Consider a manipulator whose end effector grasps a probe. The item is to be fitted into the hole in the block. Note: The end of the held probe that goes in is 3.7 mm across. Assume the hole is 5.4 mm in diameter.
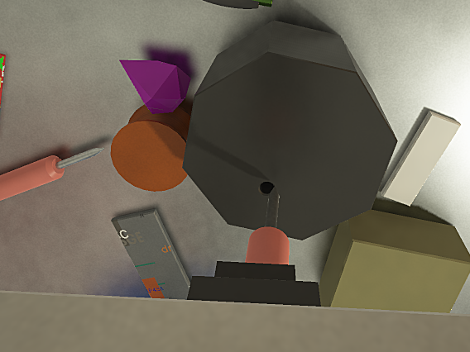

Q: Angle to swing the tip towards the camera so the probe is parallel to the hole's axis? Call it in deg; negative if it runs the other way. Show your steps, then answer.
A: If it were straight, the probe would be seen about 36° from end-on
It's seen about 34° from end-on
Its tail end leans 36 - 34 = 2° closer to the camera, so its tip points farther from the camera
So: 2
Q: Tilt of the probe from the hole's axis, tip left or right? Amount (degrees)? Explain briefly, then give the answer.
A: Tip at [274, 187]
30 mm back along its center line: [268, 246]
If it were straight, that would be at [271, 248]
The difference has a component of 2.8 px left
At about 3.45 px/mm, that's 2.8 / 3.45 = 0.8 mm
Its tail end leans asin(0.8 / 30) = 2° that way, so its tip points right
So: 2 degrees right
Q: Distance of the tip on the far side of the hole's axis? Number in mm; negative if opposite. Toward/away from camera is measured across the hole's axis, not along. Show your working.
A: Tip at [274, 187], hole at [266, 188]
Gap along the axis ≈ 2.3 mm
Pushed straight in, it lands at [275, 183]
Its miss has a component of 6.0 px closer to the camera
Scale that way ≈ 2.3 px/mm
Offset = 6.0 / 2.3 = 2.6 mm
So: -2.6
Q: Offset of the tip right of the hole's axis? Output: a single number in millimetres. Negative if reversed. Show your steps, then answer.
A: Tip at [274, 187], hole at [266, 188]
Gap along the axis ≈ 2.3 mm
Pushed straight in, it lands at [275, 183]
Its miss has a component of 7.8 px right
Scale that way ≈ 2.74 px/mm
Offset = 7.8 / 2.74 = 2.8 mm
So: 2.8
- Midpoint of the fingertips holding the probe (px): [253, 305]
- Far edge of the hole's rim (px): [266, 194]
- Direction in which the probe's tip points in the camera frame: [0.08, -0.33, 0.94]
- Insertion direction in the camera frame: [0.06, -0.36, 0.93]
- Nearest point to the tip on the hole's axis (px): [266, 192]
